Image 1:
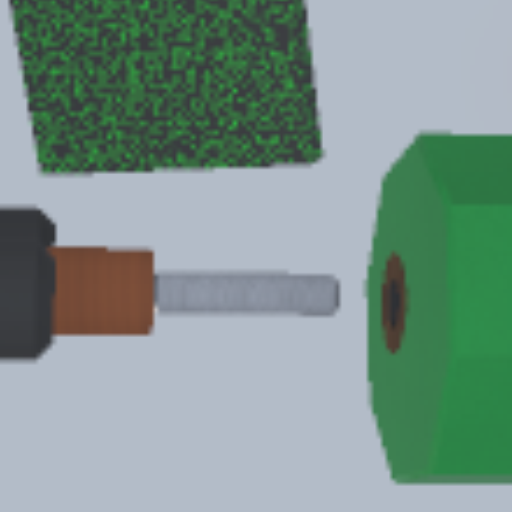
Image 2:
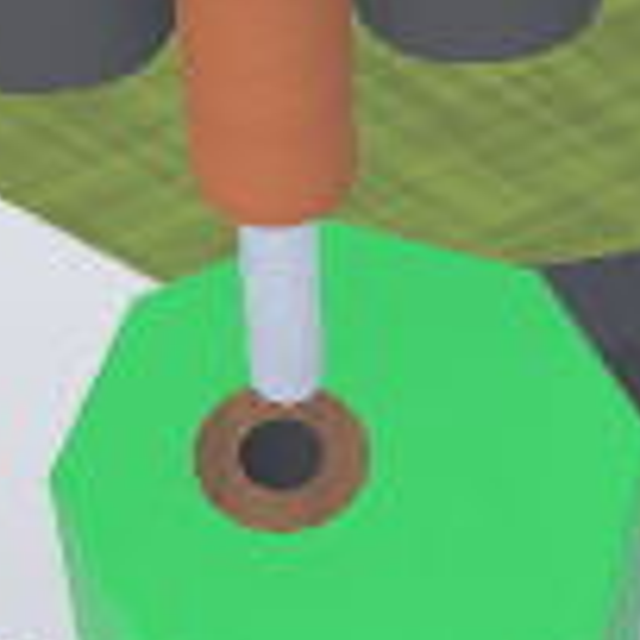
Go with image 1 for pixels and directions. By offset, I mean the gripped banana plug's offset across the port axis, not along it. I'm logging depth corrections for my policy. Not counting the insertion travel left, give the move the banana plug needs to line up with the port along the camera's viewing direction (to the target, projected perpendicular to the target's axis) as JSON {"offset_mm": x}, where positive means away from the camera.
{"offset_mm": 0.8}
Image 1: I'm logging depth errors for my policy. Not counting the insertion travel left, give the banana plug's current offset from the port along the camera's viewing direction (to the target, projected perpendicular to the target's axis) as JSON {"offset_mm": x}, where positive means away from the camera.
{"offset_mm": -0.8}
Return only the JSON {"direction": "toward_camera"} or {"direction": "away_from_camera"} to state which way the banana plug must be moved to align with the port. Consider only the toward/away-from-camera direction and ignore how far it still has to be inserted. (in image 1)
{"direction": "away_from_camera"}
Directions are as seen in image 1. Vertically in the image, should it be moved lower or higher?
Lower
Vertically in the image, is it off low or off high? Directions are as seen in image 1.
High
